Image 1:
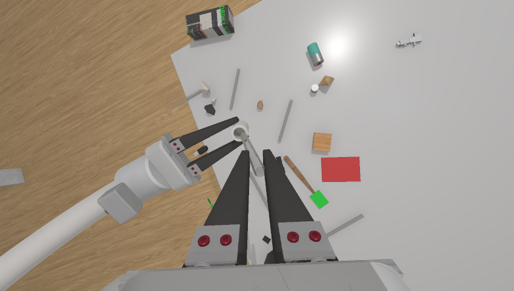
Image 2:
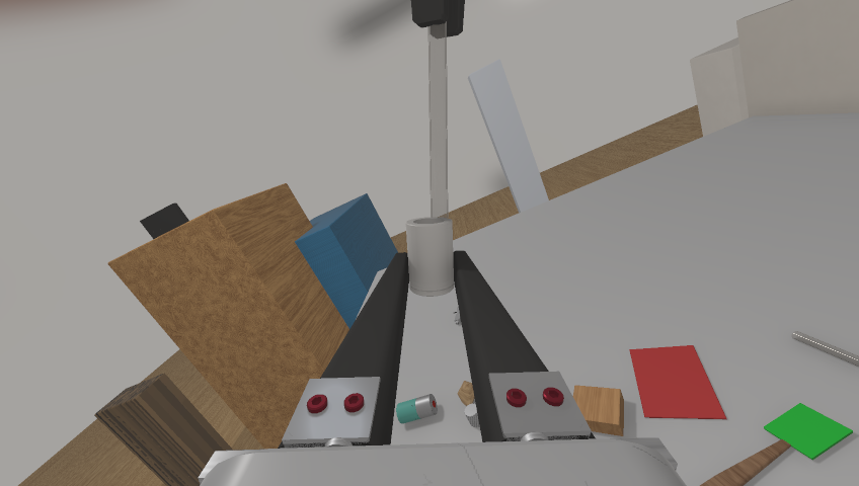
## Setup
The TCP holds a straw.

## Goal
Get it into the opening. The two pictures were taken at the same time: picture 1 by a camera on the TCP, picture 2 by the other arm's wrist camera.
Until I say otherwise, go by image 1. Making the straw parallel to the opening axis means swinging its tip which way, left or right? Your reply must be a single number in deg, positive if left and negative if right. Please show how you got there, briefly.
Tip at (243, 135)
50 mm back along its center line: (248, 146)
If it were straight, that would be at (241, 148)
The difference has a component of 6.5 px right
At about 0.98 px/mm, that's 6.5 / 0.98 = 6.6 mm
Its back end leans asin(6.6 / 50) = 8° that way, so its tip points left
Answer: -8
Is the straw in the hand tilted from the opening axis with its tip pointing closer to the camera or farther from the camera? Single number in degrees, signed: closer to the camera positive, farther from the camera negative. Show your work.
Tip at (243, 135)
50 mm back along its center line: (248, 146)
If it were straight, that would be at (241, 148)
The difference has a component of 3.6 px closer to the camera
At about 0.93 px/mm, that's 3.6 / 0.93 = 3.9 mm
Its back end leans asin(3.9 / 50) = 4° that way, so its tip points farther from the camera
Answer: -4
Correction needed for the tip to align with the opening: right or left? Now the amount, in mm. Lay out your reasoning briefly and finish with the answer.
Tip at (243, 135), opening at (239, 133)
Gap along the axis ≈ 0.8 mm
Pushed straight in, it lands at (243, 135)
Its miss has a component of 4.6 px right
Scale that way ≈ 0.79 px/mm
Offset = 4.6 / 0.79 = 5.8 mm
Answer: Left, 5.8 mm
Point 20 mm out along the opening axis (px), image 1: (238, 137)
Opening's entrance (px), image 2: (428, 220)
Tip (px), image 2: (439, 217)
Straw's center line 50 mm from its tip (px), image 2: (438, 110)
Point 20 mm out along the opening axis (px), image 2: (426, 178)
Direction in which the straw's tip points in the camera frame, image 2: [0.01, 1.00, 0.10]
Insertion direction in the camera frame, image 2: [0.05, 0.97, 0.25]
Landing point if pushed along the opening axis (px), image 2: (439, 219)
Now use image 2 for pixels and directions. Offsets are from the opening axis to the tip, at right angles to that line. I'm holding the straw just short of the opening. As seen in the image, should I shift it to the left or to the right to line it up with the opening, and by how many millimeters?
To the left, 5.1 mm
